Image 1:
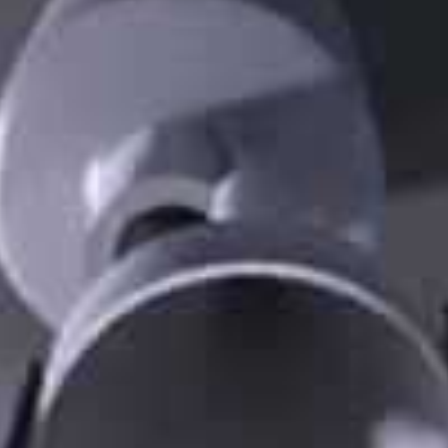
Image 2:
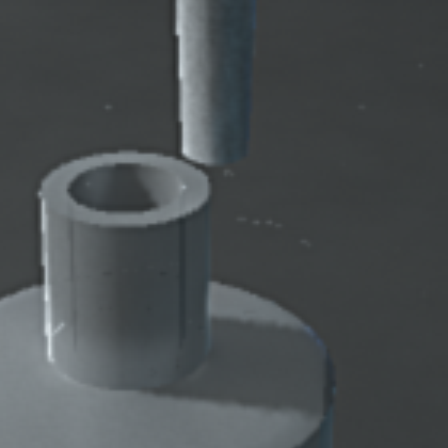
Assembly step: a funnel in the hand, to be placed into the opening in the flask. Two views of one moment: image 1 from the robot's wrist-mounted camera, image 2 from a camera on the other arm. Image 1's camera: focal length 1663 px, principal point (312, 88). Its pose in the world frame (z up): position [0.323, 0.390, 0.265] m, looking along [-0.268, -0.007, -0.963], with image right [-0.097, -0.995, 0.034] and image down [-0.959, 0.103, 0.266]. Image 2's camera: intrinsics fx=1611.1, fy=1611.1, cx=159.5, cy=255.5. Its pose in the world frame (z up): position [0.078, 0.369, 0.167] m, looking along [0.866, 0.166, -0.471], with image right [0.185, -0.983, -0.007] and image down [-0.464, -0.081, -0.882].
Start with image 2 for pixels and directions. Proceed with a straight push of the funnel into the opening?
No. Move the funnel 11.2 mm left and 5.3 mm to the near side. Then slide it straight in.

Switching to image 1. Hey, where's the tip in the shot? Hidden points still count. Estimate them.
(251, 201)

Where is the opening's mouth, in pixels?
(172, 260)

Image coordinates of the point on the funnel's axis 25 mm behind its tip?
(251, 286)

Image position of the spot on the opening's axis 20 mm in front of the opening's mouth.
(164, 329)

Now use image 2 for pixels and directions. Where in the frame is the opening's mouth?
(125, 187)

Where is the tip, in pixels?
(215, 150)

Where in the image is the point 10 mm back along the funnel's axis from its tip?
(216, 76)

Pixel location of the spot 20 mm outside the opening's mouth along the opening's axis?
(122, 33)

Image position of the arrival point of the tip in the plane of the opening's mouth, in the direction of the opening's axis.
(215, 169)

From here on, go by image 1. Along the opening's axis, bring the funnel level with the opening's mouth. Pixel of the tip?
(251, 194)
